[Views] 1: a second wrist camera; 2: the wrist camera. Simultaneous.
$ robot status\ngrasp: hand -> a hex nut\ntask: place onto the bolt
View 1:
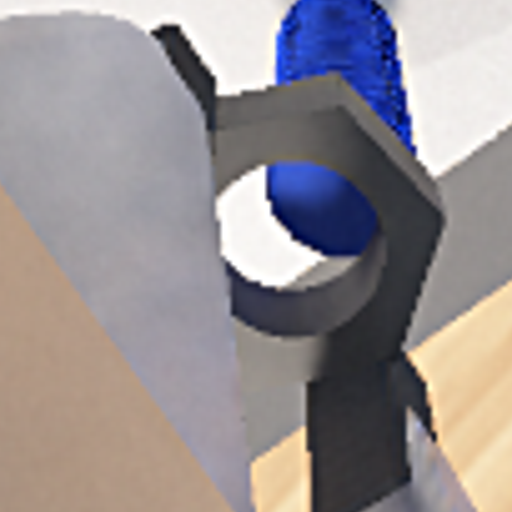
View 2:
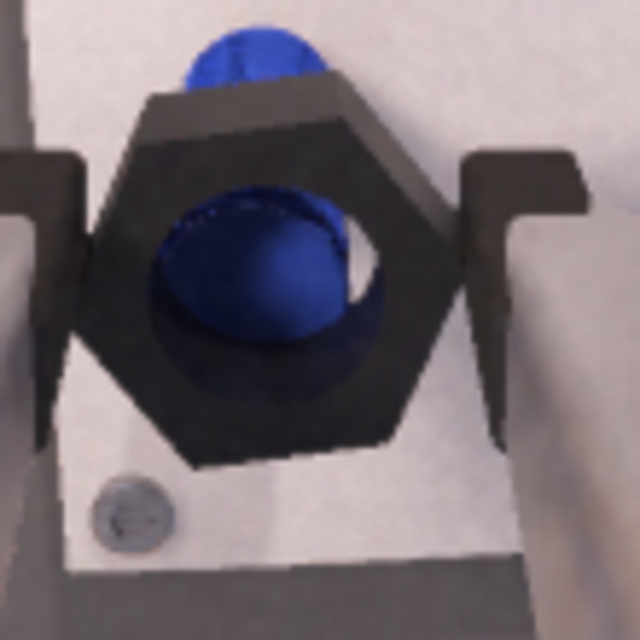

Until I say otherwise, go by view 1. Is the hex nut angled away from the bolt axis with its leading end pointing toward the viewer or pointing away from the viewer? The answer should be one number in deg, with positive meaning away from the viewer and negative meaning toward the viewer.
1
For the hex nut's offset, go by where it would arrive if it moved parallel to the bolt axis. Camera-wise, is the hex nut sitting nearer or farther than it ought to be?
farther
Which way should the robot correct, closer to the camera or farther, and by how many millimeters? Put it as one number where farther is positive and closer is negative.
-1.4 mm
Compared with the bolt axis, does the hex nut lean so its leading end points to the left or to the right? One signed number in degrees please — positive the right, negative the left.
-1
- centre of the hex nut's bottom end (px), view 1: (292, 206)
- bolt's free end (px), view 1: (343, 187)
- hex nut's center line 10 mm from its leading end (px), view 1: (293, 249)
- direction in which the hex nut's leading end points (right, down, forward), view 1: [0.00, -0.13, 0.99]
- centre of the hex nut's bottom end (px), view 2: (267, 238)
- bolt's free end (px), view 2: (251, 301)
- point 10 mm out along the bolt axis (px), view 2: (248, 359)
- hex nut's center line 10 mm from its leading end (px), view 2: (265, 297)
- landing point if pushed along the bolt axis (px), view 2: (267, 236)
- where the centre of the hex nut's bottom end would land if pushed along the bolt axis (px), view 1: (292, 205)
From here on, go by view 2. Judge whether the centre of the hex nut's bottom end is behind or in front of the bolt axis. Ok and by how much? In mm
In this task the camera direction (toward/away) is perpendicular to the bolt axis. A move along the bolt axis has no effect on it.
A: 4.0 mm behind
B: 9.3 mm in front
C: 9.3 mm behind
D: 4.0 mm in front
D
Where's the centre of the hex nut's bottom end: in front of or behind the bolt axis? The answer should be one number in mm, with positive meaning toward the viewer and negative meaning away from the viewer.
4.0
